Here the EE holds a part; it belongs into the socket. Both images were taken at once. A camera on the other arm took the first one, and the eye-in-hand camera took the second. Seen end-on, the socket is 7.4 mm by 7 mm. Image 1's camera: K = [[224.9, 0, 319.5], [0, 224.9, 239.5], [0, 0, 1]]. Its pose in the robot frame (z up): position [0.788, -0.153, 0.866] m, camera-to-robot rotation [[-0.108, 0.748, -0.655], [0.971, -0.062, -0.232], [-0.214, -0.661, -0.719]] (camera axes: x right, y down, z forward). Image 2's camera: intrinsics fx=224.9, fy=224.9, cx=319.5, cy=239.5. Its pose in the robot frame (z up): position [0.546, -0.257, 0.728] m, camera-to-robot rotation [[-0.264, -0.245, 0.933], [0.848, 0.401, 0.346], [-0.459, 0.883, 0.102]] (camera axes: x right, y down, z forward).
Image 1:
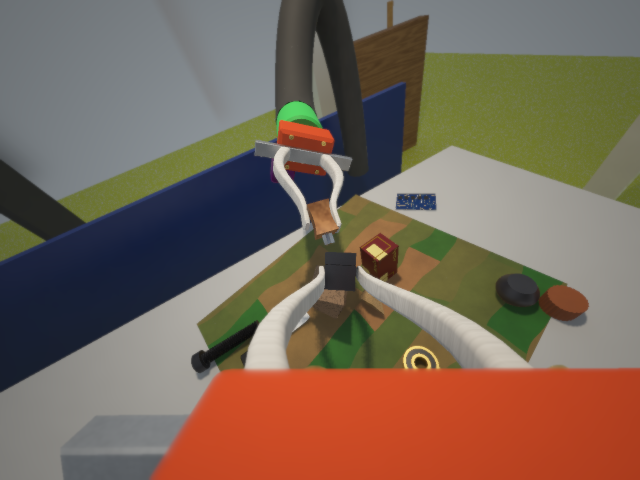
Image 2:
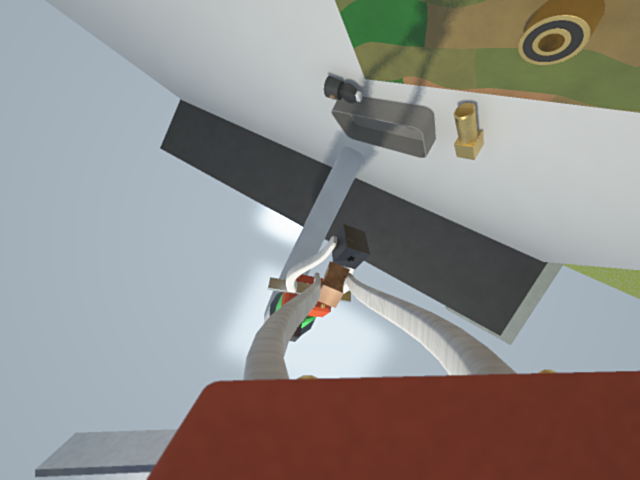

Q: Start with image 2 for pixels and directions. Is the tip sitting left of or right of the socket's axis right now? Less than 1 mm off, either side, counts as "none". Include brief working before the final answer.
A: Tip at (338, 266), socket at (351, 259)
Gap along the axis ≈ 5.7 mm
Pushed straight in, it lands at (338, 260)
Its miss has a component of 12.9 px left
Scale that way ≈ 1.36 px/mm
Offset = 12.9 / 1.36 = 9.5 mm
So: Left

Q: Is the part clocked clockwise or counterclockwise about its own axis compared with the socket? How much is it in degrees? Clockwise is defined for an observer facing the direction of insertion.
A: Can't tell exactly from this view: somewhere between 1° clockwise and 40° counterclockwise. A closer look or another angle would help.

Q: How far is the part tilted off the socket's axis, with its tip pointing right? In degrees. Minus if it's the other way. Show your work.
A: Tip at (338, 266)
20 mm back along its center line: (331, 287)
If it were straight, that would be at (341, 290)
The difference has a component of 9.0 px left
At about 1.51 px/mm, that's 9.0 / 1.51 = 6.0 mm
Its back end leans asin(6.0 / 20) = 17° that way, so its tip points right
So: 17

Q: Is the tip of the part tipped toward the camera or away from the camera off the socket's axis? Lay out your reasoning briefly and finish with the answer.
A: Tip at (338, 266)
20 mm back along its center line: (331, 287)
If it were straight, that would be at (341, 290)
The difference has a component of 3.0 px toward the camera
At about 0.8 px/mm, that's 3.0 / 0.8 = 3.8 mm
Its back end leans asin(3.8 / 20) = 11° that way, so its tip points away from the camera
So: Away
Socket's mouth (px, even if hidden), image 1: (341, 253)
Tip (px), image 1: (329, 244)
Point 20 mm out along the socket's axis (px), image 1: (342, 224)
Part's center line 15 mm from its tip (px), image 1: (322, 223)
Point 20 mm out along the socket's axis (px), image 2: (354, 282)
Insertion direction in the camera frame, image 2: [-0.03, -0.73, 0.68]
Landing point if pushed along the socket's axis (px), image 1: (329, 252)

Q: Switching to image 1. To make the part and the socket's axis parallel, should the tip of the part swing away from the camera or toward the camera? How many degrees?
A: 1° away

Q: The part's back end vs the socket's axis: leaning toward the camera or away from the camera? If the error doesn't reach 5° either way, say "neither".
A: neither
